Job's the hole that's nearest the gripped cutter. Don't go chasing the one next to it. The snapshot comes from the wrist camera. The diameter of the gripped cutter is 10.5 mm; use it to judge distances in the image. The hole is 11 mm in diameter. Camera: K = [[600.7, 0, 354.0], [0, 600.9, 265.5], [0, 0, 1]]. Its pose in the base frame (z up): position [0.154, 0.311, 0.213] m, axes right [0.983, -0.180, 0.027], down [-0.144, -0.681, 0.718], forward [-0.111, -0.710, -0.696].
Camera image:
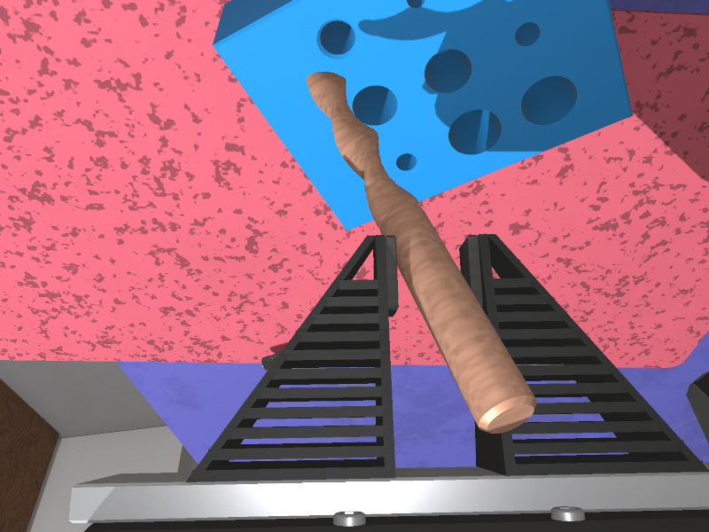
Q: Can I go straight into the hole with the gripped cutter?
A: Not yet. Tilt the gripped cutter's tail end 16 degrees to the left, pivoting on its leading end. Move the gripped cutter 4.1 mm to the right and 0.7 mm away from the viewer. Then slide it straight in.
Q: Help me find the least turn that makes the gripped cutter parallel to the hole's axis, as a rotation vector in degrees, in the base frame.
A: [-4, -16, 0]
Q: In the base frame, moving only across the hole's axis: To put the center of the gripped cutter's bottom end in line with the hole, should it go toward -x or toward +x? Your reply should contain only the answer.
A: +x
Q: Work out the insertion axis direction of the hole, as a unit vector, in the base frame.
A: [0.00, 0.00, -1.00]
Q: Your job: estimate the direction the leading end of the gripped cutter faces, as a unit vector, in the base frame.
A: [-0.27, 0.08, -0.96]
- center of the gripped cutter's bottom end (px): (323, 79)
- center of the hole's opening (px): (337, 39)
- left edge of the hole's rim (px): (320, 39)
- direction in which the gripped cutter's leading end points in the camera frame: [-0.31, -0.70, 0.64]
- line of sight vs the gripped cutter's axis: 33 degrees
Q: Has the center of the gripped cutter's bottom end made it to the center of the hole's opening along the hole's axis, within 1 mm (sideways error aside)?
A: no
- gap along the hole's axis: 26.0 mm
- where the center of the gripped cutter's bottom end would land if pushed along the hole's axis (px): (324, 37)
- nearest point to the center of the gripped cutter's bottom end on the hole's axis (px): (338, 81)
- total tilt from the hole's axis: 16 degrees
